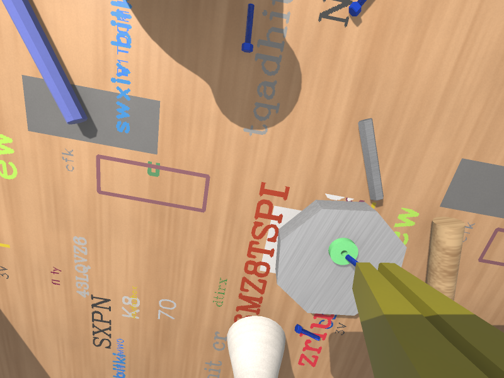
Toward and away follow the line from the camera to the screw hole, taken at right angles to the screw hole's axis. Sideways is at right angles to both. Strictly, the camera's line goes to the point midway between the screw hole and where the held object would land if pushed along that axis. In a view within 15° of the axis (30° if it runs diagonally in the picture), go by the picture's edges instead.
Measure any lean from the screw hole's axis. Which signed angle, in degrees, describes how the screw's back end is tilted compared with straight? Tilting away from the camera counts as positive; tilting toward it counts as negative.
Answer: +12.0°
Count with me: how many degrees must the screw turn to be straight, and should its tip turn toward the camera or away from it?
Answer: 12.0 degrees, away from the camera.
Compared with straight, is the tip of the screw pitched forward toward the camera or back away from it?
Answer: The tip is pitched forward toward the camera.
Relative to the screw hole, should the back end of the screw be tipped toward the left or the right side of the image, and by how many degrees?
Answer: Toward the left side, 16.3 degrees
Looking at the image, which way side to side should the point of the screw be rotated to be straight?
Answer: Right
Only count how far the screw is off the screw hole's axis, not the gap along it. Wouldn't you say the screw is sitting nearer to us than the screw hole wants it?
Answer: No
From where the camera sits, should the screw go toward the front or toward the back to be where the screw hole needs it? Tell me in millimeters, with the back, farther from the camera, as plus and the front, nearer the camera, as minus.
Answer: -2.4 mm
